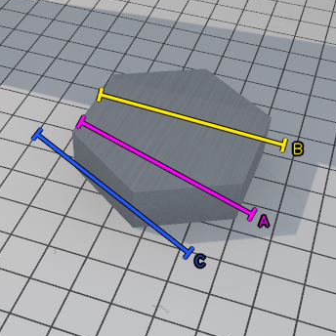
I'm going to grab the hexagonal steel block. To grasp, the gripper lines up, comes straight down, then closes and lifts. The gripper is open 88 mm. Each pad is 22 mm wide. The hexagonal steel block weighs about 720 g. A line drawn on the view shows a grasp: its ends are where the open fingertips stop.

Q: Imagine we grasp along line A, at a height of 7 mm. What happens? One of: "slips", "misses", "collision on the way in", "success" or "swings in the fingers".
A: success
